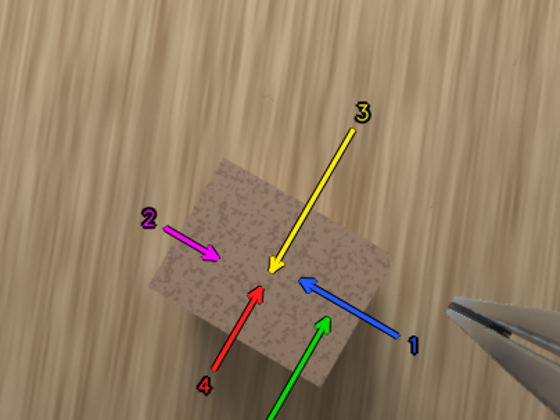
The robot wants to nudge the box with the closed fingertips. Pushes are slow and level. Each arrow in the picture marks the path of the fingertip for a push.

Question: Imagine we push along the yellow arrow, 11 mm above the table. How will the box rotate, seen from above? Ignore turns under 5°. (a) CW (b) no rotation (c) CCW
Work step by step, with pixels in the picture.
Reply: The push goes from (352, 130) to (271, 270).
In the picture, it goes mostly down.
The center of mass is at (275, 264). Projected to the push's height, it's at (277, 260).
The push's line passes through the center of mass.
Pushing down, through the center of mass, slides it with almost no turn.
Answer: b
